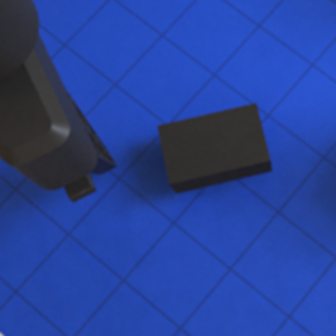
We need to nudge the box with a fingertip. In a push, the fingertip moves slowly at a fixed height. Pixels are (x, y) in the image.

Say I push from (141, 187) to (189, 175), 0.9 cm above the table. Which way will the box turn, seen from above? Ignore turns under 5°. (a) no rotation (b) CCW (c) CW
b
